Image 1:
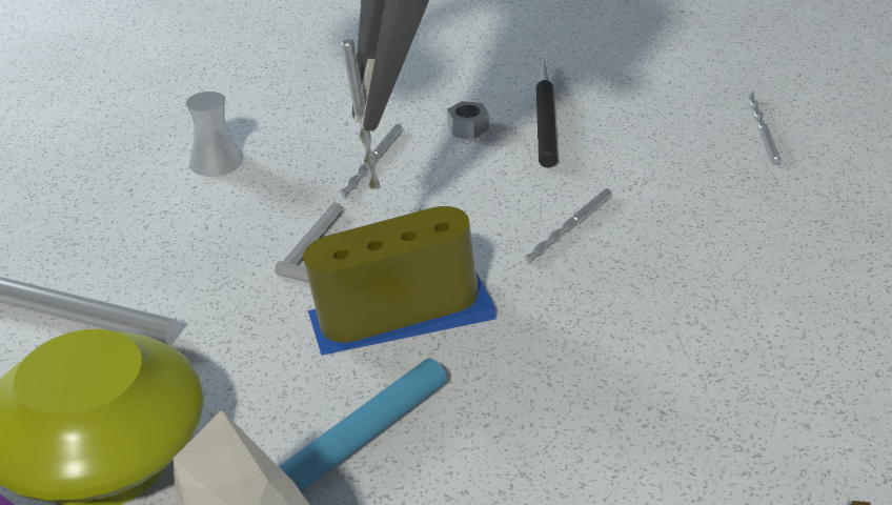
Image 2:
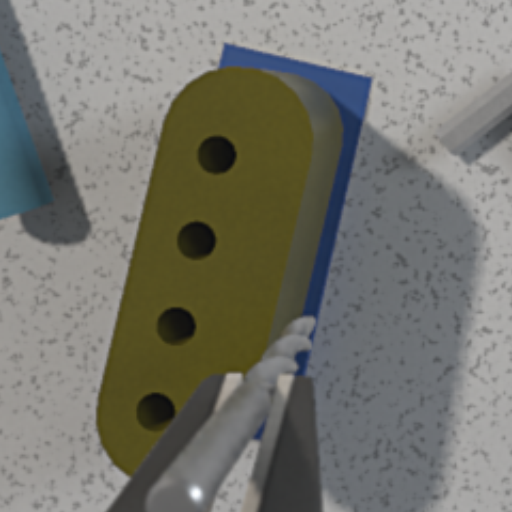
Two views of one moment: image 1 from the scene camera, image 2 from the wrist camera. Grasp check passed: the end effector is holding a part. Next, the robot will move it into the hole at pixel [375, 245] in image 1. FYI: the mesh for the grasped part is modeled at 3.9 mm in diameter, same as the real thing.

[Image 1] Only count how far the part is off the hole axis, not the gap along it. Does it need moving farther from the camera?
No.

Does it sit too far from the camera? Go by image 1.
Yes.

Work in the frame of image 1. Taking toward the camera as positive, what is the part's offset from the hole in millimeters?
-18 mm

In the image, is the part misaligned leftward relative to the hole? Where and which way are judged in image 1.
No

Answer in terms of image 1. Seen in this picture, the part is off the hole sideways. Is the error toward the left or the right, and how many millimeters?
Toward the right, 4 mm
